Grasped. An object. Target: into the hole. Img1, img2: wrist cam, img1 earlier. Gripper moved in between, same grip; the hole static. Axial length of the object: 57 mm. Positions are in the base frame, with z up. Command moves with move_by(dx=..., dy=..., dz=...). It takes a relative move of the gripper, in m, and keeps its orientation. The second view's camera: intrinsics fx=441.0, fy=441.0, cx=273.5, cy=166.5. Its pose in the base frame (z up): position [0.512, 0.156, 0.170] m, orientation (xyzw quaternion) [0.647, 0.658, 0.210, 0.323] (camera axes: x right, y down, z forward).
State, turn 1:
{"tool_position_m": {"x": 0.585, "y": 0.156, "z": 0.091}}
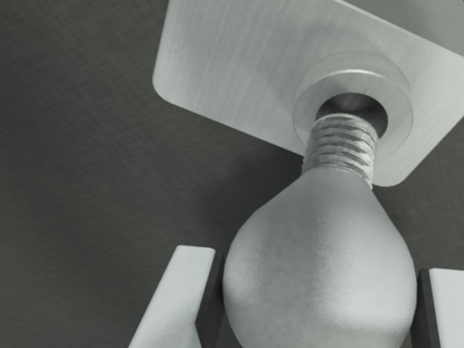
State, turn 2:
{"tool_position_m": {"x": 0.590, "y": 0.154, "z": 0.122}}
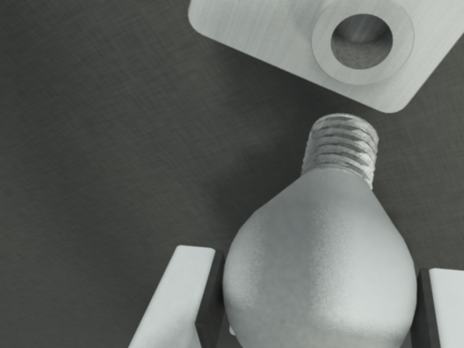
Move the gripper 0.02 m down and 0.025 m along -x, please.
move_by(dx=-0.025, dy=0.000, dz=-0.020)
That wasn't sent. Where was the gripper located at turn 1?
{"x": 0.585, "y": 0.156, "z": 0.091}
